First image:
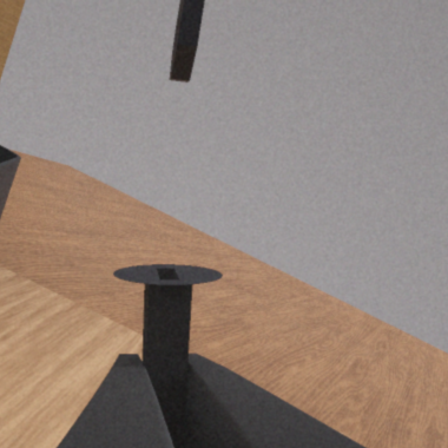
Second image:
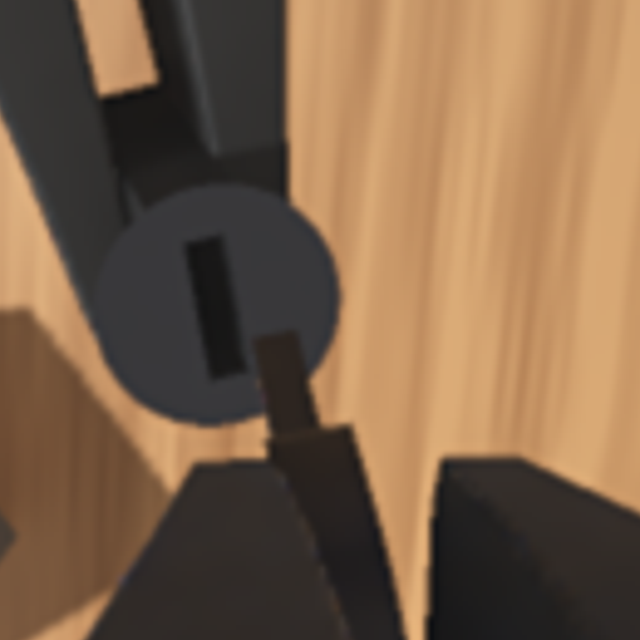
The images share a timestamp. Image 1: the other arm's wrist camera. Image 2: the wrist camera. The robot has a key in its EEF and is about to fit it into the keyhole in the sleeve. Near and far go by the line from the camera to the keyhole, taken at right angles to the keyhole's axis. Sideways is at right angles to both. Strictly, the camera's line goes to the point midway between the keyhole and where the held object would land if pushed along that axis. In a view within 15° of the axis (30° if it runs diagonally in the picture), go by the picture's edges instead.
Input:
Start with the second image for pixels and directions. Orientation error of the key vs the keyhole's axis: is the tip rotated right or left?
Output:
right
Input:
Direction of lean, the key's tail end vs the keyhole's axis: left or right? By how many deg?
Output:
left, 6°
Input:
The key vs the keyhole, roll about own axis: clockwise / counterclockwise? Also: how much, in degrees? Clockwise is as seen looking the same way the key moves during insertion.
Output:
0°
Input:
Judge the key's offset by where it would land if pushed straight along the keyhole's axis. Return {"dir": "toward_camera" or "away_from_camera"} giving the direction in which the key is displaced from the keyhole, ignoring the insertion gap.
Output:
{"dir": "toward_camera"}
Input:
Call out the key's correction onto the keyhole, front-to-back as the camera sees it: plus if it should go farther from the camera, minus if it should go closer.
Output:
+2.3 mm
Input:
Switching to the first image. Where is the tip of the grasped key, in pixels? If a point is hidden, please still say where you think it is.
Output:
[179, 80]
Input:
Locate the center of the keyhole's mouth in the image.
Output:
[167, 274]
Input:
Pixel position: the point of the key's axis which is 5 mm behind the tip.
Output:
[187, 28]
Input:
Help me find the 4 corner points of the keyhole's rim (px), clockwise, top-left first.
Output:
[156, 268], [174, 268], [179, 280], [160, 280]
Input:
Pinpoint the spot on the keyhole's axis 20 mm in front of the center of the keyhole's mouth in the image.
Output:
[175, 99]
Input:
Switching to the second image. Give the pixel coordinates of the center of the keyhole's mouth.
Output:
[217, 307]
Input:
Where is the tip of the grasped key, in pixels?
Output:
[282, 391]
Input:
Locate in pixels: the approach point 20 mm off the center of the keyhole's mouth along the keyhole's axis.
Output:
[287, 423]
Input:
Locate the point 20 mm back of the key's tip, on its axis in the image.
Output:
[319, 553]
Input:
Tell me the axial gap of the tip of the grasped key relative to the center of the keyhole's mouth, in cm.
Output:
2.18 cm
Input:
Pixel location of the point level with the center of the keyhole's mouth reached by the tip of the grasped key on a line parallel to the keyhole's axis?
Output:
[206, 268]
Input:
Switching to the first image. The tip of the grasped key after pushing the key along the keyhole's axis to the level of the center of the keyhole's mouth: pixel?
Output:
[170, 277]
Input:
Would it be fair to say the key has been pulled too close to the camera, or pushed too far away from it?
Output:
pulled
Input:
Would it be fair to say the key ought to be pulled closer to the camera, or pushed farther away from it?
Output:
pushed
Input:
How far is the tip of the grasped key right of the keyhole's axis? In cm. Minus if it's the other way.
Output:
0.04
